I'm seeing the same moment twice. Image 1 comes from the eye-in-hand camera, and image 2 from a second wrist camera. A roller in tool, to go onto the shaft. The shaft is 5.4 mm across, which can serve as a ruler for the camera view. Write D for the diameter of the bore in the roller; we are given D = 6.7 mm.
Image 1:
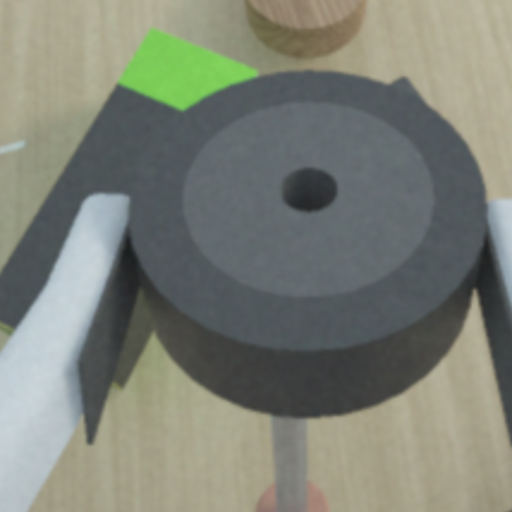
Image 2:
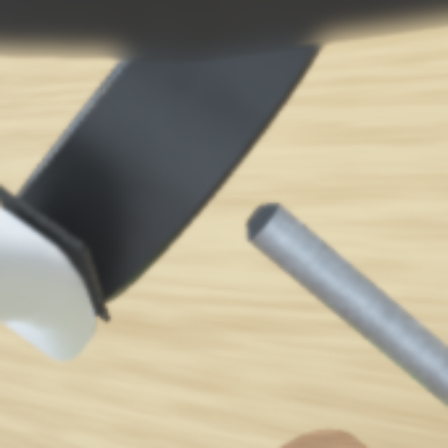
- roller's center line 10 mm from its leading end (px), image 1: x=309, y=213
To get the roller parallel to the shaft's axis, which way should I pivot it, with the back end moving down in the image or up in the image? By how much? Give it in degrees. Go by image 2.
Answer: up, 1 deg
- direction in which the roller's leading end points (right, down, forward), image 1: [-0.02, 0.76, 0.65]
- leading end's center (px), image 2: x=214, y=160
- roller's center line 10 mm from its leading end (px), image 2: x=143, y=101
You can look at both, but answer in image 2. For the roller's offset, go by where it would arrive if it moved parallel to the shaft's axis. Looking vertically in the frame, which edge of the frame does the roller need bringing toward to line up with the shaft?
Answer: The bottom edge
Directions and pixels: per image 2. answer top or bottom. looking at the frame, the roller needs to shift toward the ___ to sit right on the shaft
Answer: bottom
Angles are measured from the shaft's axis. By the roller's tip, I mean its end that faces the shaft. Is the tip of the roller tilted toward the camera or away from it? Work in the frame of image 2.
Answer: toward
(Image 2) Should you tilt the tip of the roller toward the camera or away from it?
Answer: away
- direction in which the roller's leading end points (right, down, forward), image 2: [0.77, 0.60, 0.22]
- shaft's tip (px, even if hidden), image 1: x=285, y=323
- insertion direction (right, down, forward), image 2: [0.75, 0.61, 0.25]
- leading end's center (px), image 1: x=309, y=264
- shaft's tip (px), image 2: x=254, y=214
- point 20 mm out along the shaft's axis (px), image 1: x=282, y=228
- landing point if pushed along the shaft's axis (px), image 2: x=257, y=196
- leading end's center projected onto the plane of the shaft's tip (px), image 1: x=309, y=291
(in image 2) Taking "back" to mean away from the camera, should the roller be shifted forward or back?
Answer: forward
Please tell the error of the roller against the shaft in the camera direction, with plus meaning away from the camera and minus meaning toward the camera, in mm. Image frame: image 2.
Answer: +5.1 mm
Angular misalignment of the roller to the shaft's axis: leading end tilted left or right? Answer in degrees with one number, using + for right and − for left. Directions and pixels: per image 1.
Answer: 0
